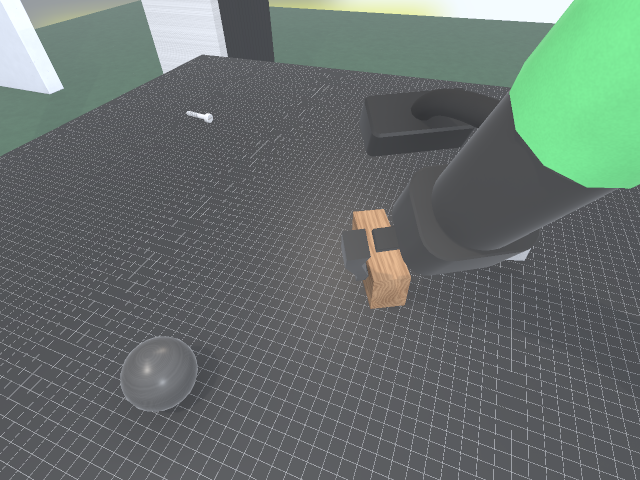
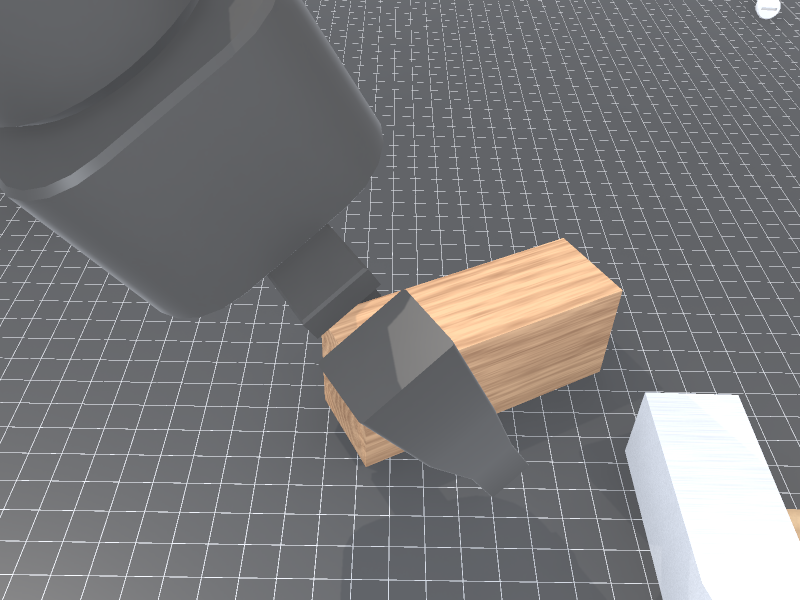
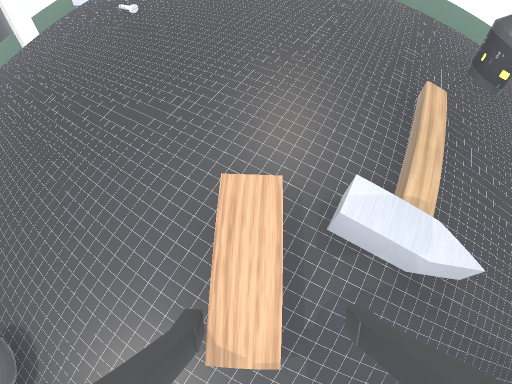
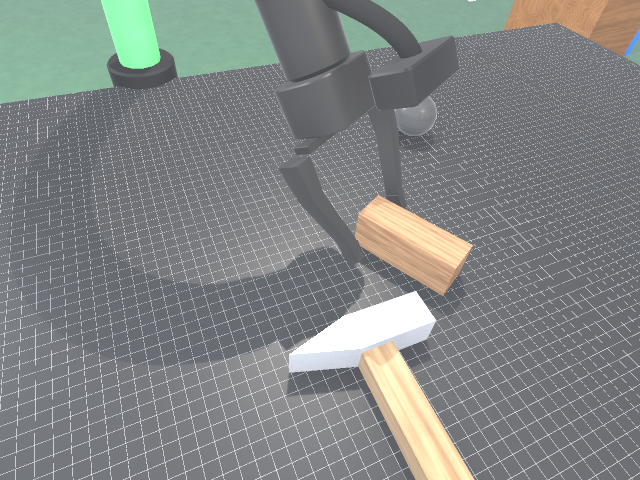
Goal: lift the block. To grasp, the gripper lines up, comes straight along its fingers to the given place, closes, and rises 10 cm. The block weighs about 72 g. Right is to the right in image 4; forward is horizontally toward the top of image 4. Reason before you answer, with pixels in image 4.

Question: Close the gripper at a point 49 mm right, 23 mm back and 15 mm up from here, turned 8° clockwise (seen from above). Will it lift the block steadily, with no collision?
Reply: Open fingertips: (418, 264) and (463, 221)
Their height above the table: 44 mm
Way in: clear.
Between the pads: nothing. They close 1 mm short of it.
Answer: No.
